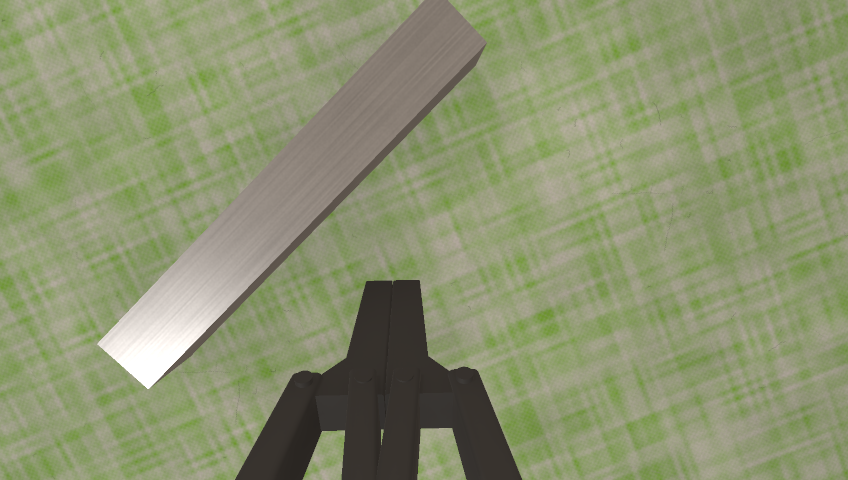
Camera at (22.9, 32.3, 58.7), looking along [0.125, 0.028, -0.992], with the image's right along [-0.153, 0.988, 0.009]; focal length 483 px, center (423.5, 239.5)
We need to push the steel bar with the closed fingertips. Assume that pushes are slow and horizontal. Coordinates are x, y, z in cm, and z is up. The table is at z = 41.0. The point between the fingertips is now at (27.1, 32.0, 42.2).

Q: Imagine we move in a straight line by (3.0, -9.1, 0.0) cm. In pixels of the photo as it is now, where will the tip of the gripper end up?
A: (123, 339)

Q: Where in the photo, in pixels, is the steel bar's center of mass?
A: (296, 196)

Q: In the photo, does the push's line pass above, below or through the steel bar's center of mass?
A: Below it

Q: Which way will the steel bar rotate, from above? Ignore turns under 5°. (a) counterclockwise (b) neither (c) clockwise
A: c
